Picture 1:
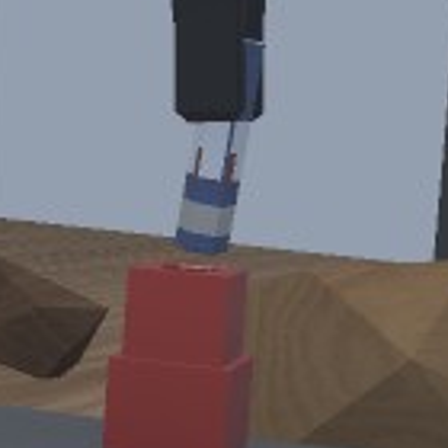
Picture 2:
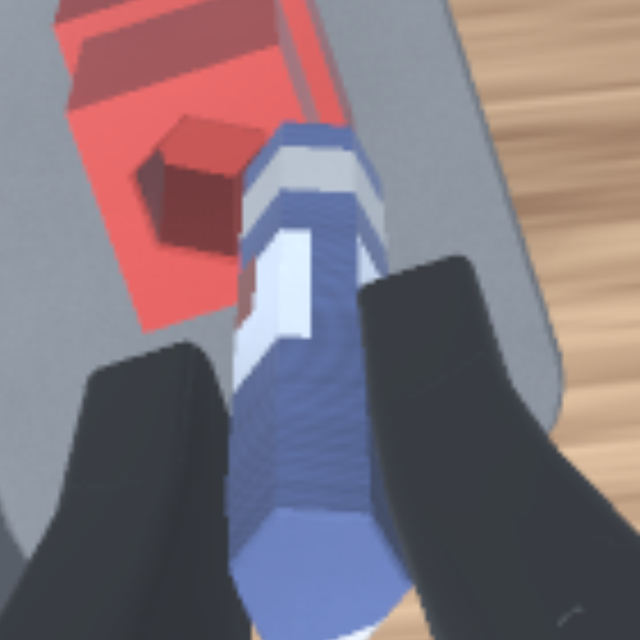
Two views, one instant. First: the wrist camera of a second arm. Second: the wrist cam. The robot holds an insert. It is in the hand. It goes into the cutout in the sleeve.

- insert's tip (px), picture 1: (200, 249)
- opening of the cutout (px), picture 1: (189, 268)
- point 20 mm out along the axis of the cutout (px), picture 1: (197, 162)
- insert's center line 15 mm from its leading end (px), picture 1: (214, 173)
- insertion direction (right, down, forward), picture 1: [-0.06, 0.99, 0.10]
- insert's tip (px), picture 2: (312, 174)
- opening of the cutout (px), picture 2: (210, 190)
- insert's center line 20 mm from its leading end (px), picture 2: (314, 339)
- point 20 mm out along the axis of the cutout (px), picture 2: (209, 315)
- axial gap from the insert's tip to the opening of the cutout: 3 mm
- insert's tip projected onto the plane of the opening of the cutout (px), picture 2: (310, 158)
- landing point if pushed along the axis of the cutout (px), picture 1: (199, 264)
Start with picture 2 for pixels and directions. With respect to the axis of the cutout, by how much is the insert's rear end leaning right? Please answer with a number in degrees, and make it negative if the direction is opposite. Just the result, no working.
-2.9
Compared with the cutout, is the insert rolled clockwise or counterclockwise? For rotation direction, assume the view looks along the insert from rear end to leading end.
counterclockwise
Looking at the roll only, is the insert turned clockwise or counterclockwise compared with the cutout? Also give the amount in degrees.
counterclockwise, 8.3°
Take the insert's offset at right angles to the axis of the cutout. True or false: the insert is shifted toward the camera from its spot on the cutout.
True
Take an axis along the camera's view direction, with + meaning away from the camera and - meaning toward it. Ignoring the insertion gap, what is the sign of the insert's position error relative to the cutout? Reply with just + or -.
-
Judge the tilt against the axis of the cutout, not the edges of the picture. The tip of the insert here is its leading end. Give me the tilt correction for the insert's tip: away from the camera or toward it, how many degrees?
Away from the camera, 8.1°
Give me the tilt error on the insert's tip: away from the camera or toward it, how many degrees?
Toward the camera, 8.1°
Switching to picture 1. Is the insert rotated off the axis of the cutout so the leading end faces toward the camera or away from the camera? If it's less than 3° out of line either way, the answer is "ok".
away
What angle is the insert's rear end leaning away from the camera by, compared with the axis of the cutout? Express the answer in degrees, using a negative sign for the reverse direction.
-6.4
